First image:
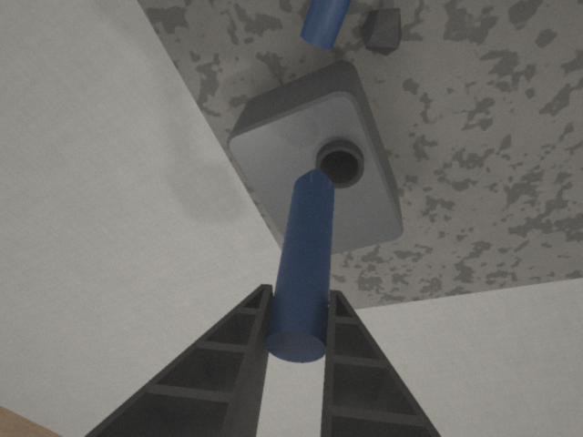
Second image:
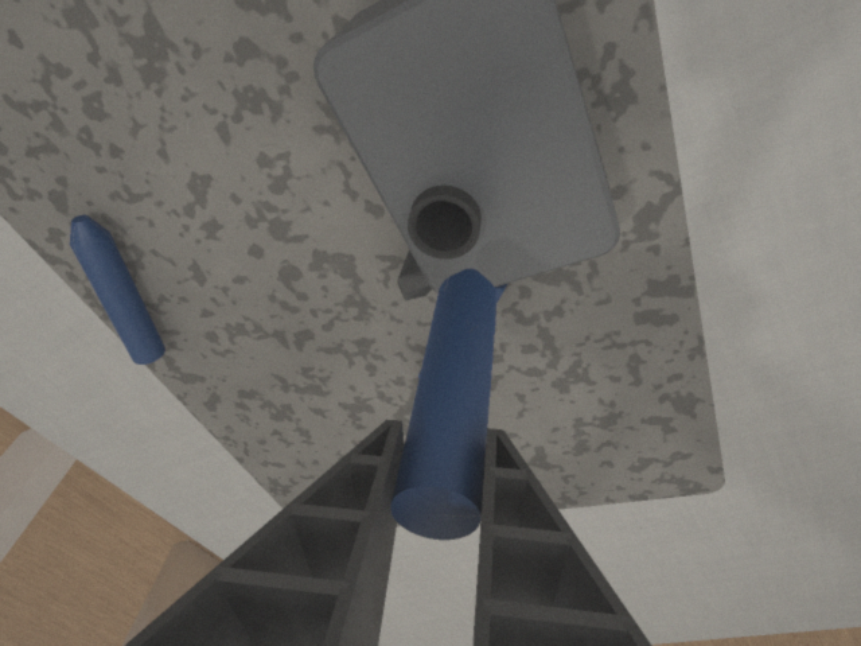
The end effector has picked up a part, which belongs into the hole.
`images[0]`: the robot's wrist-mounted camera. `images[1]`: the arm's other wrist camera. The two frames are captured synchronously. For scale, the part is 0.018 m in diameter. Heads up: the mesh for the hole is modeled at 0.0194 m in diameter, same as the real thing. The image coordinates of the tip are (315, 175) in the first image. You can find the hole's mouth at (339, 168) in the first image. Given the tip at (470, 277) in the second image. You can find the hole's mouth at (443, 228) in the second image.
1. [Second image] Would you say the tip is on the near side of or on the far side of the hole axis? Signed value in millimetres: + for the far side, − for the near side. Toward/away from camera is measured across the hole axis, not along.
6

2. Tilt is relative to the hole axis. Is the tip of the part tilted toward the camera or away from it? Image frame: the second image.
away

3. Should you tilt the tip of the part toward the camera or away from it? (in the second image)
toward

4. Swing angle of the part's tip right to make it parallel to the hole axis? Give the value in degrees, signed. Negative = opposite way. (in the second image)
-1

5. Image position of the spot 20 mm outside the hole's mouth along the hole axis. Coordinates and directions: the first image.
(337, 192)

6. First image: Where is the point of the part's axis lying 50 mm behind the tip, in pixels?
(306, 256)

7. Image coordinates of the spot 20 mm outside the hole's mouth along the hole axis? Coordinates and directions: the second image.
(436, 261)

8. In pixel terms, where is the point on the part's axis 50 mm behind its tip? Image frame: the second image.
(454, 387)

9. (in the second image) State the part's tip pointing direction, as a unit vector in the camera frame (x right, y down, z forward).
[0.14, -0.61, 0.78]

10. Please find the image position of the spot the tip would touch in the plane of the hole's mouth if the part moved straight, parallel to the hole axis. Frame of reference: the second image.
(474, 248)

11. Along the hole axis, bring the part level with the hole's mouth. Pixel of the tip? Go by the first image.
(318, 155)
